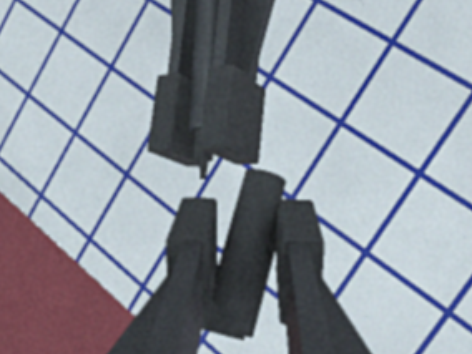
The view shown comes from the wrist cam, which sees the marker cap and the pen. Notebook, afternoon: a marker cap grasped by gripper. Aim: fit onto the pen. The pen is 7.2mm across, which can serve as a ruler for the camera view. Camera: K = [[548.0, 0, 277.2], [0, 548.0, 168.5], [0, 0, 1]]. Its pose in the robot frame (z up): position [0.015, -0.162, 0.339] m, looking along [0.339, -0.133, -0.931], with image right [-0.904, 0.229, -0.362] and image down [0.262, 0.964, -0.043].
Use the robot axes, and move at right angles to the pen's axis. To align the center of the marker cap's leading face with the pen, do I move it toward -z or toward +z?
-z

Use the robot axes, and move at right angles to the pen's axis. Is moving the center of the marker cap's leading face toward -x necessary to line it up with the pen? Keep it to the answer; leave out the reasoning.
no

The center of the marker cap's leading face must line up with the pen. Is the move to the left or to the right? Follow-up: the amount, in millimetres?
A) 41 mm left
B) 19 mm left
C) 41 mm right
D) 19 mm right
B

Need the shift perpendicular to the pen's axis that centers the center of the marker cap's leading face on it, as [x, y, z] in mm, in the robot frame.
[29.2, -2.3, -14.5]

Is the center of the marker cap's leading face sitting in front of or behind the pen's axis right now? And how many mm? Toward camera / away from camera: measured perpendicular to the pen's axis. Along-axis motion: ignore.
Can't tell exactly from this view: somewhere between 30 mm in front and 20 mm in front. I'd look again from closer, or from another side.

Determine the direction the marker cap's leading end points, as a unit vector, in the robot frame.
[-0.38, -0.87, -0.31]

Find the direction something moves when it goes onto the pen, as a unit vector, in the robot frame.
[-0.17, -0.96, -0.20]
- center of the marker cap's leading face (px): [265, 175]
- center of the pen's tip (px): [202, 179]
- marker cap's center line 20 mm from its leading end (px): [247, 242]
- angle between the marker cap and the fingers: 58°
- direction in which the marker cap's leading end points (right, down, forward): [0.25, -0.93, 0.27]
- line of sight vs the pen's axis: 76°
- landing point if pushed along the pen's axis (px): [266, 159]
